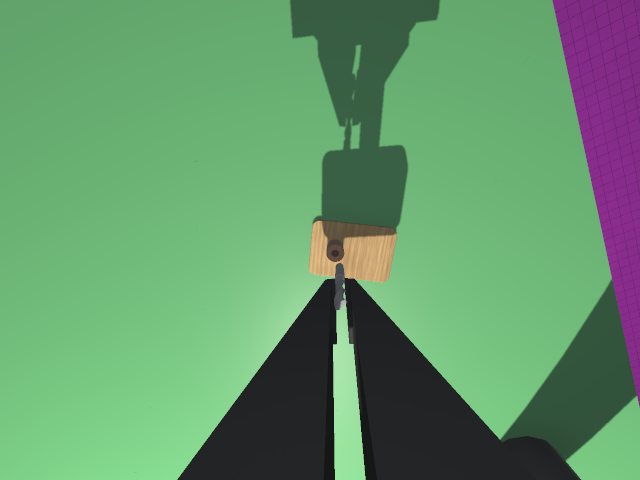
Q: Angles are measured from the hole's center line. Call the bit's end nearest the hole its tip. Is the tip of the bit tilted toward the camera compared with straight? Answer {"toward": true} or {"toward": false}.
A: {"toward": false}
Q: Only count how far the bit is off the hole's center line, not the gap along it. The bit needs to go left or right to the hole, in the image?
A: Left
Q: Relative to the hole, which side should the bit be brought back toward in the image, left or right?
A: Left
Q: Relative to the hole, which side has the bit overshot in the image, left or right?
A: Right
